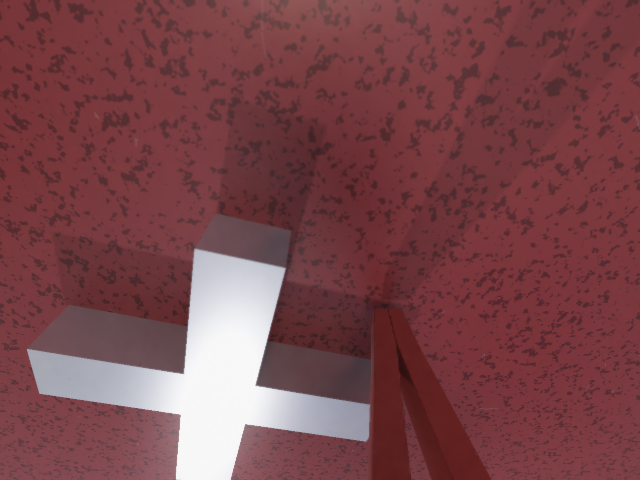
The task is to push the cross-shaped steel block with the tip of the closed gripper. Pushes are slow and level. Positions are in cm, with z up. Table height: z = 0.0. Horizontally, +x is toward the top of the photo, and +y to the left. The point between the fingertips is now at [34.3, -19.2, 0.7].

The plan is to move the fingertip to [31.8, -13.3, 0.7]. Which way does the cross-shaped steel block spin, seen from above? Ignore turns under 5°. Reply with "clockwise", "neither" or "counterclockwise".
neither

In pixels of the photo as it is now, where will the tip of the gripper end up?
[239, 364]

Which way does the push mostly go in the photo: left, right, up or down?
left

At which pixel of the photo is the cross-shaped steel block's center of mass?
[223, 376]

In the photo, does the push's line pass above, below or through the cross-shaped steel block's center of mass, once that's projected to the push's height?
Through it

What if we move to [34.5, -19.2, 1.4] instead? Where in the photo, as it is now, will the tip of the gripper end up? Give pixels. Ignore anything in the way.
[389, 330]
